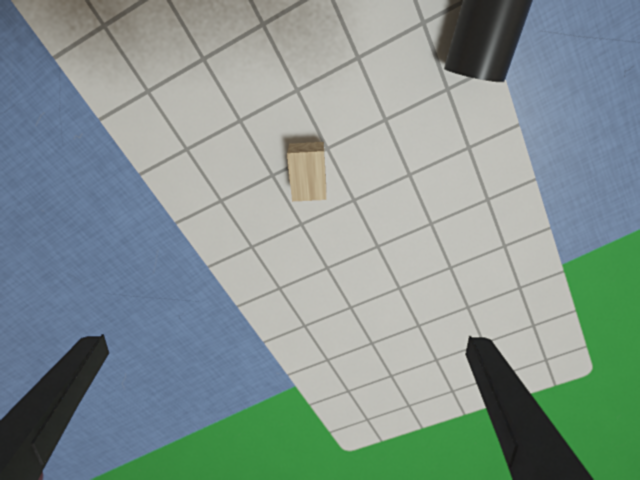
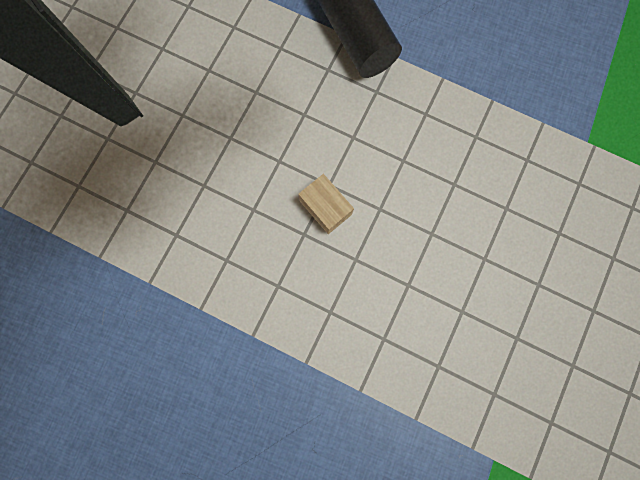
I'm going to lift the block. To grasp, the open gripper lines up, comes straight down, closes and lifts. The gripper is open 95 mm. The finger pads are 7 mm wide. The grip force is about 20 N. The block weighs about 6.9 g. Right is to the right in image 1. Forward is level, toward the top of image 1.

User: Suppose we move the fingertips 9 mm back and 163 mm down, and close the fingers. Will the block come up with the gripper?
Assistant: Yes
